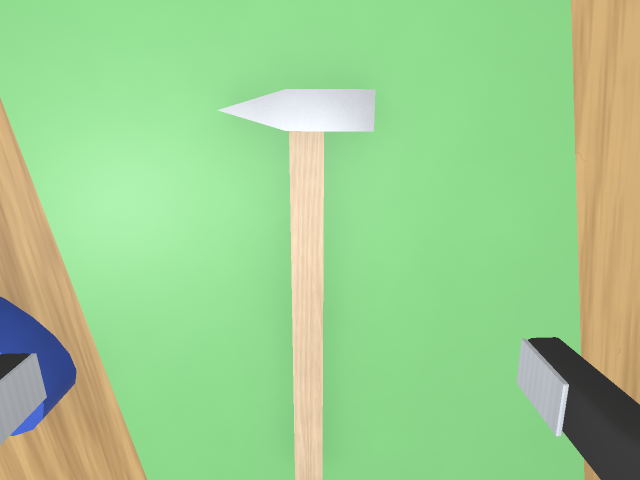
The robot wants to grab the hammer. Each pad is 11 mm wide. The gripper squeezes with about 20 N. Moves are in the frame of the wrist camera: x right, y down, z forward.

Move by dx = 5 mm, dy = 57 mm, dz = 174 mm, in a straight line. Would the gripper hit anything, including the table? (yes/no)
no

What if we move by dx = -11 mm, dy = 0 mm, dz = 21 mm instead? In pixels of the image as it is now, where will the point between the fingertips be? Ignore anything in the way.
[247, 344]

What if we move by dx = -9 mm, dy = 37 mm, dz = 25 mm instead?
[256, 475]

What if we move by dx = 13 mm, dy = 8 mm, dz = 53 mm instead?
[333, 344]

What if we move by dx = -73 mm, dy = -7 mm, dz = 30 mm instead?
[37, 313]

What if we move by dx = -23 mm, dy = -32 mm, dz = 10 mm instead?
[190, 225]

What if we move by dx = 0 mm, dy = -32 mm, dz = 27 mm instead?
[289, 225]

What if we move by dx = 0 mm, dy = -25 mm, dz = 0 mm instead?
[279, 253]

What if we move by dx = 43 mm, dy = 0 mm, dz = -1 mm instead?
[477, 369]
